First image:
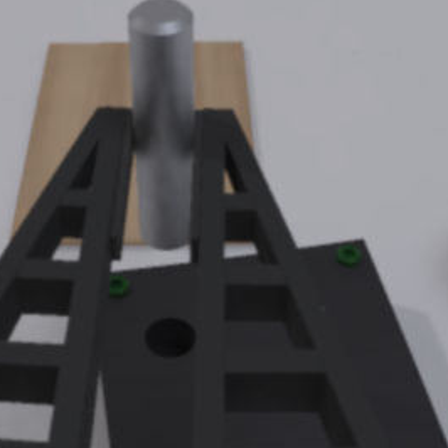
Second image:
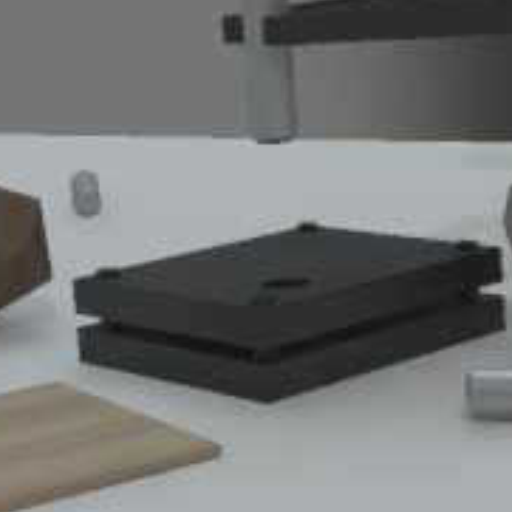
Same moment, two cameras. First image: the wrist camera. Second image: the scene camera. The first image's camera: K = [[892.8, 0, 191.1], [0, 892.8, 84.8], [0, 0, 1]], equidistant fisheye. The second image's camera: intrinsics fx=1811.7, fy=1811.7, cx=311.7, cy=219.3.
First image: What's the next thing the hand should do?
It's lined up and straight, so guide it straight in.
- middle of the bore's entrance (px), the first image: (170, 337)
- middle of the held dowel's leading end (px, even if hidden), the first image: (167, 235)
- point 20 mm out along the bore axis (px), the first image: (168, 271)
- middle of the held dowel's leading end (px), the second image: (274, 141)
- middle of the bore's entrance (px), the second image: (286, 283)
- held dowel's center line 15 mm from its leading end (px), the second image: (269, 67)
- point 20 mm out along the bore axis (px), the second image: (279, 187)
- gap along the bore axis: 29.4 mm
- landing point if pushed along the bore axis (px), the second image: (284, 283)
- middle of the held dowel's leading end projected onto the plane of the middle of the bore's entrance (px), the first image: (170, 336)
